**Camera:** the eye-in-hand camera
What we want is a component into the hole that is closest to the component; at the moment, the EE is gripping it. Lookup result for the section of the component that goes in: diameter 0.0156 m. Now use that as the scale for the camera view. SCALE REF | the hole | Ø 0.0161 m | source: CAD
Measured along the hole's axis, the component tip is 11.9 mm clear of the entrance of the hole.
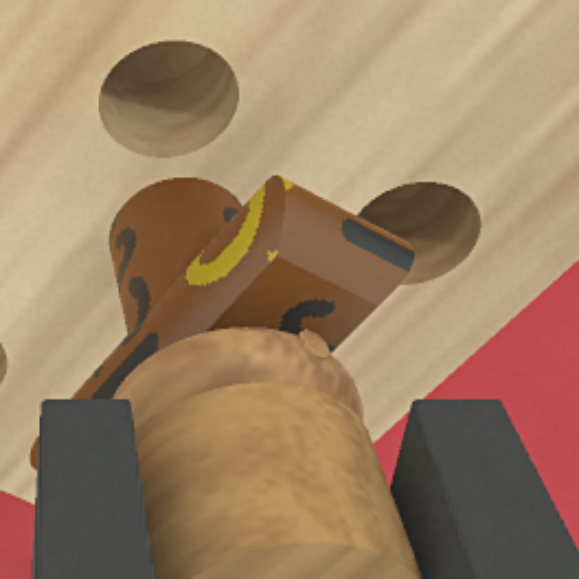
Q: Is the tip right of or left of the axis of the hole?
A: left

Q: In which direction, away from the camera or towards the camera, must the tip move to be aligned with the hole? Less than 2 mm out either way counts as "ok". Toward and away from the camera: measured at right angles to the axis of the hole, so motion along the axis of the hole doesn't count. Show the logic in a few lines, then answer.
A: Tip at (177, 230), hole at (168, 100)
Gap along the axis ≈ 11.9 mm
Pushed straight in, it lands at (164, 168)
Its miss has a component of 65.5 px away from the camera
Scale that way ≈ 6.98 px/mm
Offset = 65.5 / 6.98 = 9.4 mm
So: towards

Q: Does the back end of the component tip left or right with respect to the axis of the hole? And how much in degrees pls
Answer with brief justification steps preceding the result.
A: Tip at (177, 230)
30 mm back along its center line: (228, 422)
If it were straight, that would be at (215, 422)
The difference has a component of 12.9 px right
At about 10.48 px/mm, that's 12.9 / 10.48 = 1.2 mm
Its back end leans asin(1.2 / 30) = 2° that way, so its tip points left
So: 2° right

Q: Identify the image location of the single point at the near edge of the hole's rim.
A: (156, 42)

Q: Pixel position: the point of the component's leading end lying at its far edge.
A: (187, 278)

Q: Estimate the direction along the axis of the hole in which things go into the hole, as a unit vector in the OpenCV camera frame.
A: [0.00, -0.60, 0.80]

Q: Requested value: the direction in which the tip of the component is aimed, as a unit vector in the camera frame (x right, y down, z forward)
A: [-0.04, -0.60, 0.80]
